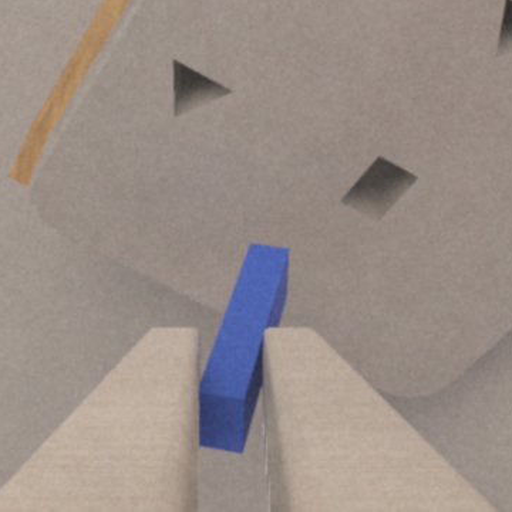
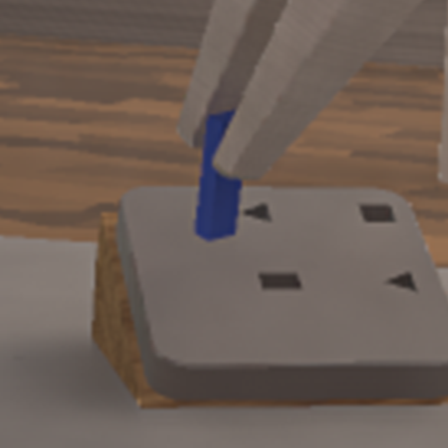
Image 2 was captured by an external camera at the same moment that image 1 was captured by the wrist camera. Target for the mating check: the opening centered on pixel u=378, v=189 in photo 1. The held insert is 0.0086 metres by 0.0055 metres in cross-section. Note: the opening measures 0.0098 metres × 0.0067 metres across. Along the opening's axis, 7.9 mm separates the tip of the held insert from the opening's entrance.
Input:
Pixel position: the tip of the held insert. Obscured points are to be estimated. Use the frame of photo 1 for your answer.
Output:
(268,270)
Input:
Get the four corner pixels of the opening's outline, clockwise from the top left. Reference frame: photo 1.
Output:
(379,155), (418,177), (378,221), (339,201)
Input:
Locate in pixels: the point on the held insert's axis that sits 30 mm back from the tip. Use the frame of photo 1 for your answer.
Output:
(220,422)
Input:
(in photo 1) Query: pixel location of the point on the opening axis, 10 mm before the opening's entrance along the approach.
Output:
(381,235)
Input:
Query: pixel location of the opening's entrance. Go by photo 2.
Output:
(280,281)
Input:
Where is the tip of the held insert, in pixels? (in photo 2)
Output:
(214,234)
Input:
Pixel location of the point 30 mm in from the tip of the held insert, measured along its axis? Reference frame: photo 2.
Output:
(228,116)
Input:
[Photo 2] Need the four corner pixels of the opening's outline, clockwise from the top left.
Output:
(257,273), (297,273), (302,289), (262,289)
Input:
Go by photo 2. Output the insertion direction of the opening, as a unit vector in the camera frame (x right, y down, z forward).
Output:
[-0.15, 0.92, 0.37]
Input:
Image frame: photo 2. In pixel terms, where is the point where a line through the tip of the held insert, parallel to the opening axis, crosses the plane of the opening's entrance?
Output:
(210,262)
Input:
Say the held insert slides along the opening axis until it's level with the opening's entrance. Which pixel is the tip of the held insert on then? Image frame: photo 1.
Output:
(271,234)
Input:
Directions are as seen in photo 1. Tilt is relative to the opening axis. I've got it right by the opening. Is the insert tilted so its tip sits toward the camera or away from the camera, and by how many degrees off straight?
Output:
Tip away from the camera, 6°
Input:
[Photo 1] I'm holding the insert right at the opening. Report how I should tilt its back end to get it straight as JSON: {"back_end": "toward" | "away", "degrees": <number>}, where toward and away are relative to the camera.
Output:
{"back_end": "away", "degrees": 6}
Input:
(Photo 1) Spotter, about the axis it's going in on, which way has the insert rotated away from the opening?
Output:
Counterclockwise
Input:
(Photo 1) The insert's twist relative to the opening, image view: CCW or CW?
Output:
CCW
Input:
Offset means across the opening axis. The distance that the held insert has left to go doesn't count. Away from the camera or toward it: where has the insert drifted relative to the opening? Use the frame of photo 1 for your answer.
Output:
Away from it
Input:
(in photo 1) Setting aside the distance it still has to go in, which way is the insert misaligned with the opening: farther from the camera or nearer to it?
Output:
Farther
